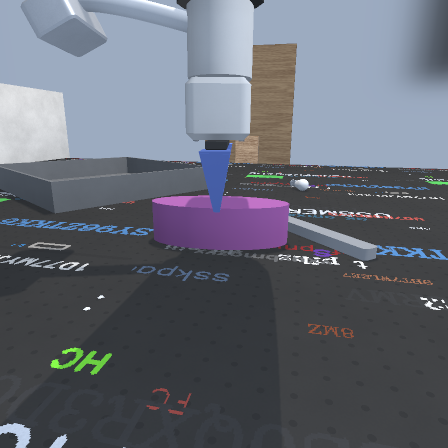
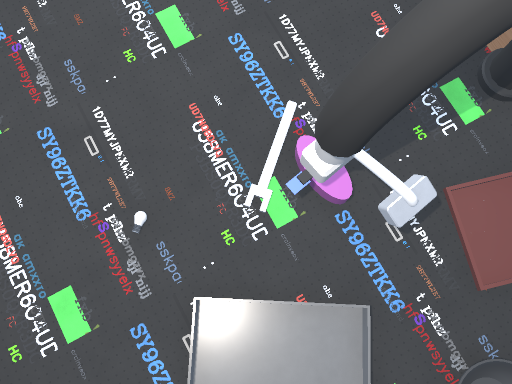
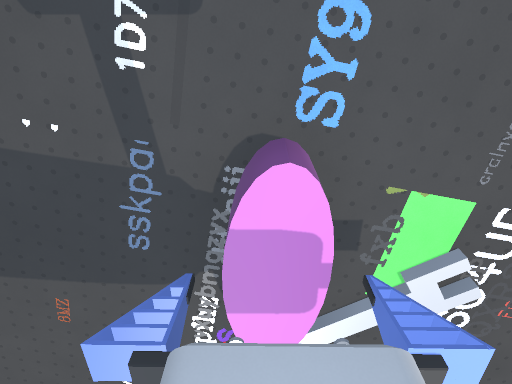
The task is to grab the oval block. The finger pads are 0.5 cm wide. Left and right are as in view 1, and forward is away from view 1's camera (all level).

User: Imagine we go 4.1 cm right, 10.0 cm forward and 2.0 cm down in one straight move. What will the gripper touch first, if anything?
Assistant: The oval block
